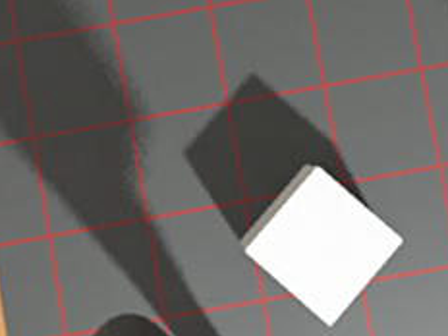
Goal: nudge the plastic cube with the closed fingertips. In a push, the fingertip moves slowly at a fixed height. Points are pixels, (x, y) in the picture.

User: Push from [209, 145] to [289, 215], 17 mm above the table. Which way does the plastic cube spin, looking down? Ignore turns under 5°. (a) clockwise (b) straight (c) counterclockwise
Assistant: b
